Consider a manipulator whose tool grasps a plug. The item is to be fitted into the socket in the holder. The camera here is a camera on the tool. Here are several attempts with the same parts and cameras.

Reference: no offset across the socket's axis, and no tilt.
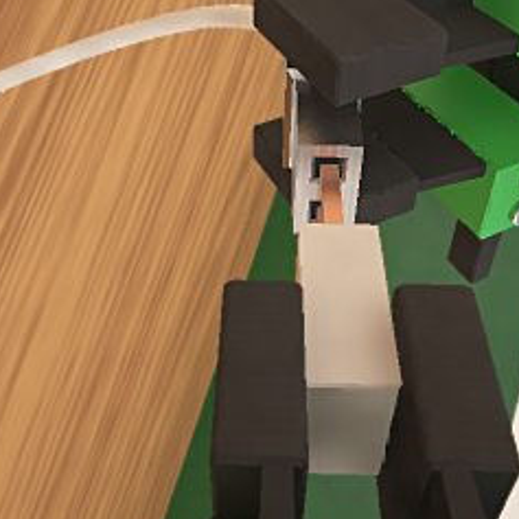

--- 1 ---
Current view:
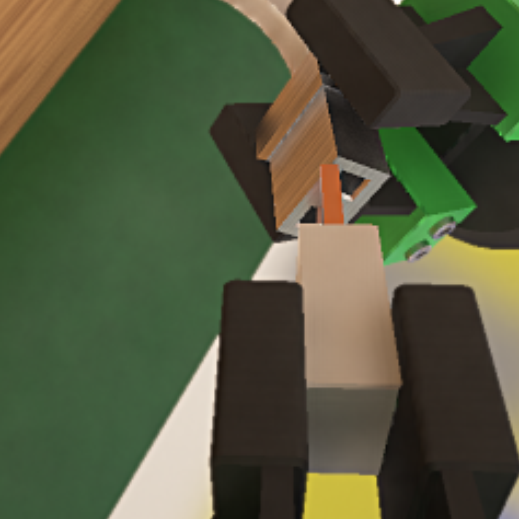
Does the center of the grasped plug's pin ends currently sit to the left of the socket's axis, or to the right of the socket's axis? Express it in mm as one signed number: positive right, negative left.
-0.4
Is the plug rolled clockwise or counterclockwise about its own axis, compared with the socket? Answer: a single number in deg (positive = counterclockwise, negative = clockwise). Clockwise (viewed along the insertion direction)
28
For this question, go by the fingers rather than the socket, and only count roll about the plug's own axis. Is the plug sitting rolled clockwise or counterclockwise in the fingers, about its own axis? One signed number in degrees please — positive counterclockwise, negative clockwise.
0
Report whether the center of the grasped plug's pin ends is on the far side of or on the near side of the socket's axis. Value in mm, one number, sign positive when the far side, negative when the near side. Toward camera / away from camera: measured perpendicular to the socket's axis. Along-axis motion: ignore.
-3.1
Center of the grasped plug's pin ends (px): (326, 192)

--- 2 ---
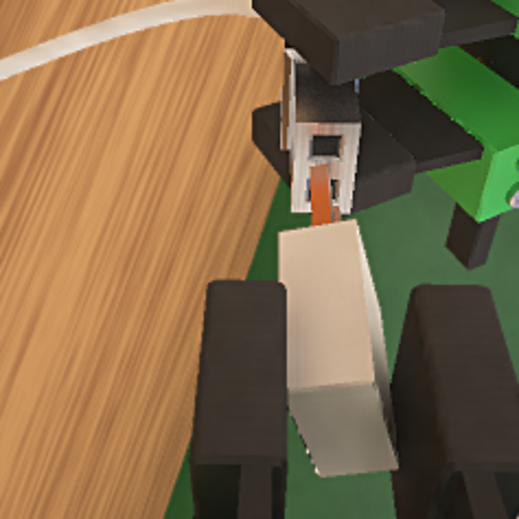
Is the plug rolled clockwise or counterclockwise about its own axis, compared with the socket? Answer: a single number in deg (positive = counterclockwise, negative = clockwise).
16
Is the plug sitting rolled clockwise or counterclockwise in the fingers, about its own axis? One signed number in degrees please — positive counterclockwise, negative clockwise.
16
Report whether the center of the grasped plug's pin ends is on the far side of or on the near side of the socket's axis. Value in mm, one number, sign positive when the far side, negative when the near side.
1.8
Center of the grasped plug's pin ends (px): (326, 192)

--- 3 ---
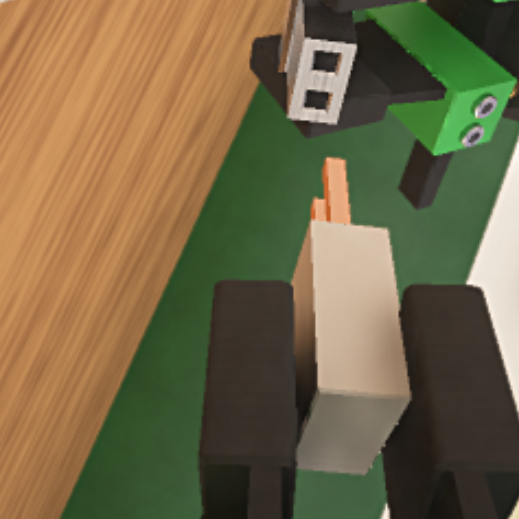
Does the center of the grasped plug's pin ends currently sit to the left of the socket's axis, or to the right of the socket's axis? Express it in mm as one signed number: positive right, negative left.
-0.3
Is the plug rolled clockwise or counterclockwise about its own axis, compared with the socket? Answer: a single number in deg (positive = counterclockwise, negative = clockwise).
-1
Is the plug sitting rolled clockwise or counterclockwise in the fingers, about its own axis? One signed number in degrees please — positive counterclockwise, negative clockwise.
-8
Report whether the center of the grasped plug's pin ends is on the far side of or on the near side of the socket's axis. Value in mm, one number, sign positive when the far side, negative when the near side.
-1.9
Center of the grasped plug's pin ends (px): (326, 185)

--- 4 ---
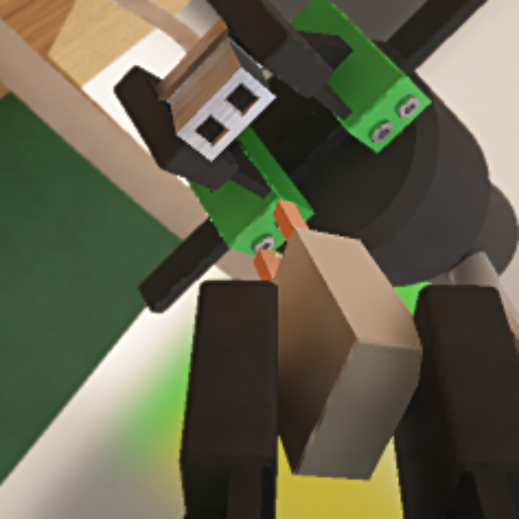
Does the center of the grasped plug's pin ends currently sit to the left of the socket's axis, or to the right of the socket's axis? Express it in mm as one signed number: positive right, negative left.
0.5
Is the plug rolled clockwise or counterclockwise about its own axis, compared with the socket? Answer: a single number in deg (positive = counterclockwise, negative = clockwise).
24
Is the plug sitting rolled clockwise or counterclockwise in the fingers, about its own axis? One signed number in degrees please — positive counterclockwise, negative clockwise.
-20
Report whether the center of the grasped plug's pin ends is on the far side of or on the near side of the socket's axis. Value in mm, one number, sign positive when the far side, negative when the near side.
5.4
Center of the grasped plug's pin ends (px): (273, 233)

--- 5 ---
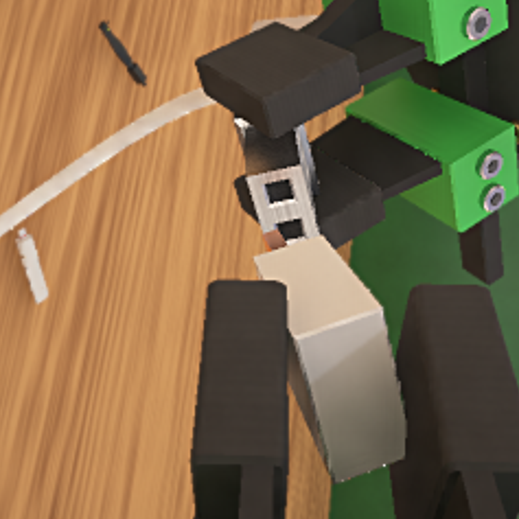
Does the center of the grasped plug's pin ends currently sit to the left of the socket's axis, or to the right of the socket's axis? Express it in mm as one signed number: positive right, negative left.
-1.9
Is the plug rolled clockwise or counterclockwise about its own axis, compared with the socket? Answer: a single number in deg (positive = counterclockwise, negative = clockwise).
-1
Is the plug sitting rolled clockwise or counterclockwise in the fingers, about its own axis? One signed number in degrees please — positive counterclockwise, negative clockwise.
16
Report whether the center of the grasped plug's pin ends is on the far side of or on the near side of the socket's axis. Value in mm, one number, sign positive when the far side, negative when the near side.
0.1
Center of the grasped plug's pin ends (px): (278, 263)

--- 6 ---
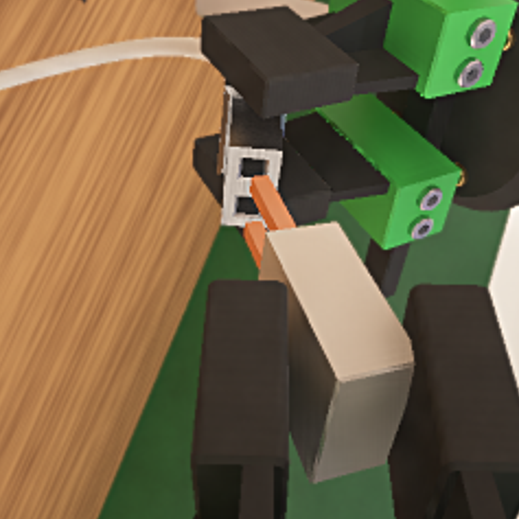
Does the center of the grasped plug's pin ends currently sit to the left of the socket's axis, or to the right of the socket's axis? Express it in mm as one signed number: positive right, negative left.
0.8
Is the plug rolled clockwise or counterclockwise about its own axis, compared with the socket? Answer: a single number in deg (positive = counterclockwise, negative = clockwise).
0
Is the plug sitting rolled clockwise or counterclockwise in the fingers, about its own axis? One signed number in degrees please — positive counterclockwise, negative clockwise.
-6
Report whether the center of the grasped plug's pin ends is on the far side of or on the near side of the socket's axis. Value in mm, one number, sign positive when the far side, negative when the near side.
-10.5
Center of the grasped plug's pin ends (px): (255, 206)
